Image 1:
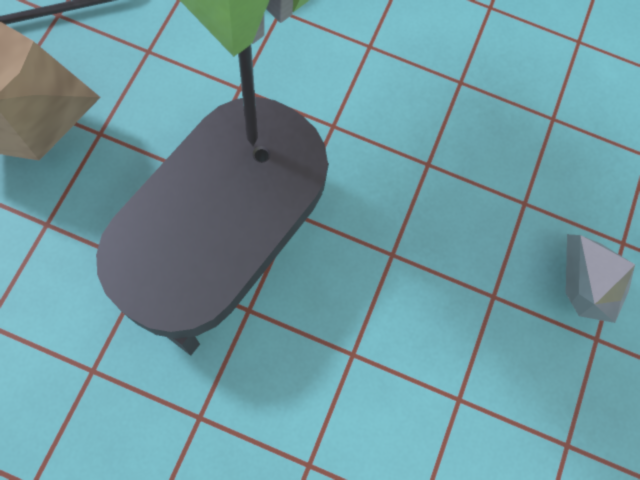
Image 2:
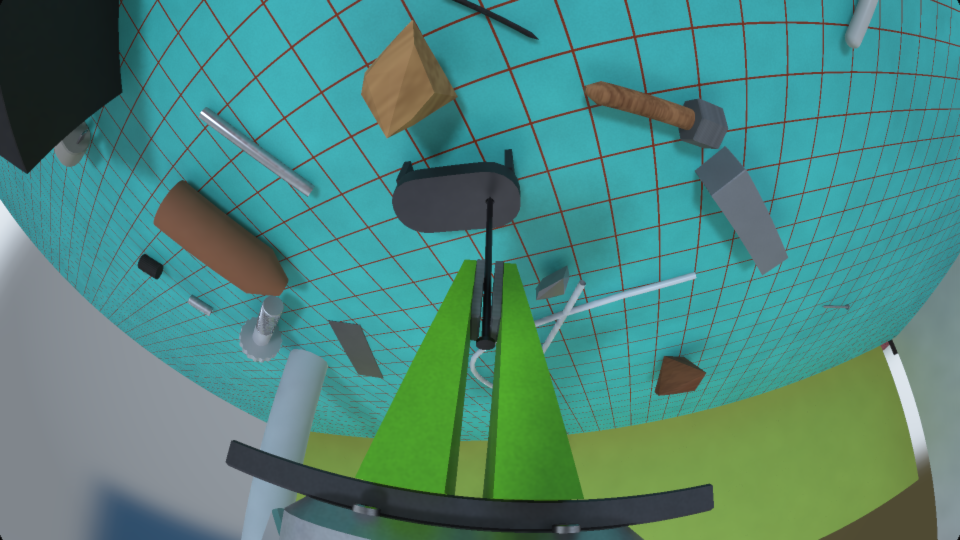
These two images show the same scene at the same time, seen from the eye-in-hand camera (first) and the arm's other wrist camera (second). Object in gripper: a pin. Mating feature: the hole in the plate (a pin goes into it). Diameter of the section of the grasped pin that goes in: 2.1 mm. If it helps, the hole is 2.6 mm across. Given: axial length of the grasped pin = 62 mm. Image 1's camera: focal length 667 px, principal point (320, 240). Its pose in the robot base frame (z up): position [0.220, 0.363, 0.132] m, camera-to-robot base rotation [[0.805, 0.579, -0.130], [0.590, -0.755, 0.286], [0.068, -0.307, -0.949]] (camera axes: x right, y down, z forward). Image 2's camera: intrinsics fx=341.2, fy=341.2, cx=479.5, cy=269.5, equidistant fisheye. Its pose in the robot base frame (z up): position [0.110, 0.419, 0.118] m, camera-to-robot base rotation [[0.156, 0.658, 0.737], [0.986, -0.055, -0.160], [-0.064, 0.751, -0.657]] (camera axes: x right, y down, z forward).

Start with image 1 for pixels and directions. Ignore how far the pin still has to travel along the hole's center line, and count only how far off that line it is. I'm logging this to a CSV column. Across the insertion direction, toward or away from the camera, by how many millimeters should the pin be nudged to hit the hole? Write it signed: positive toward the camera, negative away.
2
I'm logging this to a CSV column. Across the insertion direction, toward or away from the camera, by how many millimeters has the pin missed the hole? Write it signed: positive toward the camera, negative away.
-2
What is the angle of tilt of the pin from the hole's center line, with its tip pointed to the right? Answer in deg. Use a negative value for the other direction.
1
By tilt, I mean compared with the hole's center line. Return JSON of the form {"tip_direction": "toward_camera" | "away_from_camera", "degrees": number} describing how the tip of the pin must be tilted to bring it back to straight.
{"tip_direction": "away_from_camera", "degrees": 3}
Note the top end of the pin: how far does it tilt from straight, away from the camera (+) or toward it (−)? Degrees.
3°
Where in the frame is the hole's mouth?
(261, 154)
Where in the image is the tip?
(253, 145)
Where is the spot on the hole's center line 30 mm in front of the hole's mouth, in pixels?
(258, 66)
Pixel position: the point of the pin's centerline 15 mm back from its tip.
(249, 101)
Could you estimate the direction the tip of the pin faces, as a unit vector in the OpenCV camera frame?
[-0.05, 0.36, 0.93]
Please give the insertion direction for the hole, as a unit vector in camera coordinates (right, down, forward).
[-0.07, 0.31, 0.95]
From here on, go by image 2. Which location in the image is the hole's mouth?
(489, 201)
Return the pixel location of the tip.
(490, 196)
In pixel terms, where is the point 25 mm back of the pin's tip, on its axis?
(488, 241)
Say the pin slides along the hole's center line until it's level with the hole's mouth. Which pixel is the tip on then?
(490, 196)
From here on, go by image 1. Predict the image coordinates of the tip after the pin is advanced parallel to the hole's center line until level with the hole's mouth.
(253, 145)
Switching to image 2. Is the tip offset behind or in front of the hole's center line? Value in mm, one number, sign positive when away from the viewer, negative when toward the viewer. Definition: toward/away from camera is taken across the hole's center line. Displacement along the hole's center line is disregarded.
-2
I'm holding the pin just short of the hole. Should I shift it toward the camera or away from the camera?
I should shift it away from the camera.
